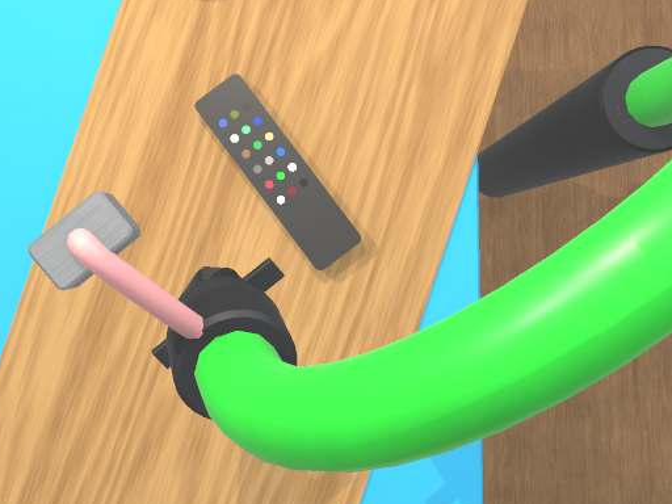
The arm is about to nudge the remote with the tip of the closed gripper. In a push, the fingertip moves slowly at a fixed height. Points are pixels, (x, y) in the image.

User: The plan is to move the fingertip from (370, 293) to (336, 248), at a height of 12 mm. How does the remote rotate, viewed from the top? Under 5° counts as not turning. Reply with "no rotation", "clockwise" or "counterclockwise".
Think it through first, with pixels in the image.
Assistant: In the image, it goes mostly up.
The center of mass is at (278, 172).
The push's line passes through the center of mass.
Pushing up, through the center of mass, slides it with almost no turn.
Answer: no rotation
